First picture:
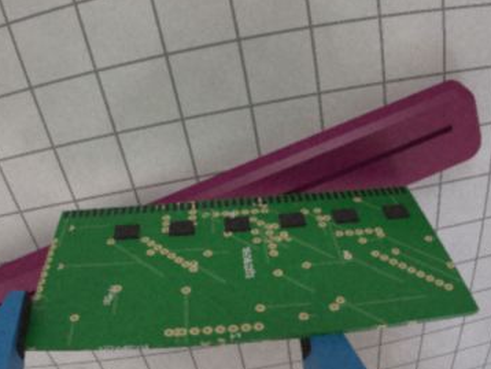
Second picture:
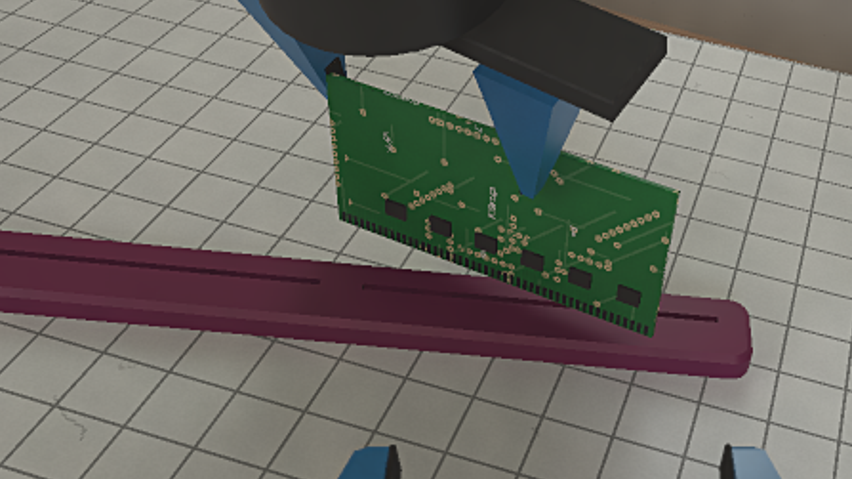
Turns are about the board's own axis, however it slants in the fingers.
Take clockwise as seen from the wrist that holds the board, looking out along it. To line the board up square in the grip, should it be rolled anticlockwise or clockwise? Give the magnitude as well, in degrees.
Clockwise, 7°
